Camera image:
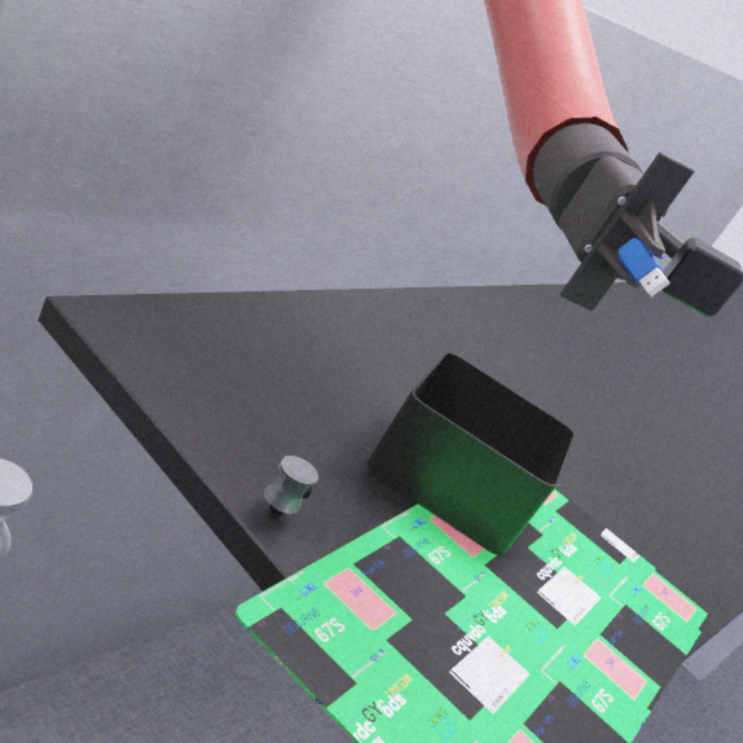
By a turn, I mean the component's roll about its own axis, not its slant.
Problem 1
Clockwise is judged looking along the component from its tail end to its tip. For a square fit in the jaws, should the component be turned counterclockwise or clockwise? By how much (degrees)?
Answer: Clockwise, 19°
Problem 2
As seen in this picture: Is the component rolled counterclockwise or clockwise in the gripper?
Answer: Clockwise
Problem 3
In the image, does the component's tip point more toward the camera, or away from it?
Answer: Toward
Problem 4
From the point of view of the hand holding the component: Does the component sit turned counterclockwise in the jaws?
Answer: Yes
